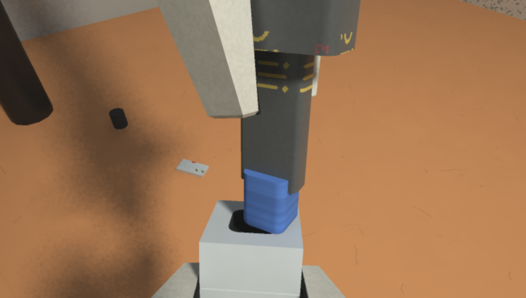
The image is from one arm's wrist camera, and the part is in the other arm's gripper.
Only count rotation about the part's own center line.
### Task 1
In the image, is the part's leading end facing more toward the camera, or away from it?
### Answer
Away
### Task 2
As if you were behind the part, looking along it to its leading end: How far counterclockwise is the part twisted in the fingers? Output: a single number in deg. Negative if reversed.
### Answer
8
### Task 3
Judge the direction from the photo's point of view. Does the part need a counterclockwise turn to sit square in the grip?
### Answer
No
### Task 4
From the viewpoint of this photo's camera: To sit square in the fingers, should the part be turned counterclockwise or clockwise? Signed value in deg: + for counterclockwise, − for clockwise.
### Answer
-8
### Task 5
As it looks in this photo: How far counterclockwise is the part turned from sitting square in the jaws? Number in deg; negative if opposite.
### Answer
8
